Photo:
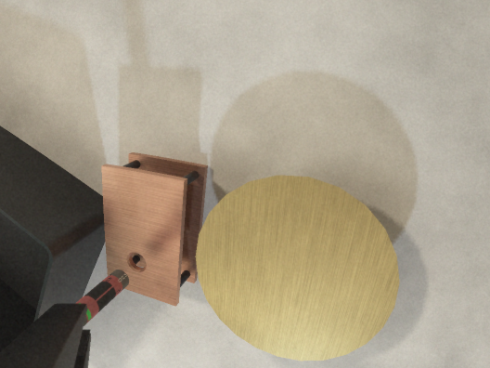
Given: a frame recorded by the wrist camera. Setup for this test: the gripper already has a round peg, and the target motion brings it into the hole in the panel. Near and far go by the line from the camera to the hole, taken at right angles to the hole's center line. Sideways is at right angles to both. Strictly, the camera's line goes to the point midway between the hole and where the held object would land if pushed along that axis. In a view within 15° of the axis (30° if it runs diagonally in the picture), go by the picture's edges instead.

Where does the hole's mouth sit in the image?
(136, 262)

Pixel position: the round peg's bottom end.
(120, 278)

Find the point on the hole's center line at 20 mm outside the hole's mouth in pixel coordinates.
(117, 280)

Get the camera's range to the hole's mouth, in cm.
21.2 cm

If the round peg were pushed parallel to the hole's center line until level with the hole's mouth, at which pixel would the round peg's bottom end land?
(138, 261)

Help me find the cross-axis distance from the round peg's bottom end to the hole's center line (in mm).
2 mm
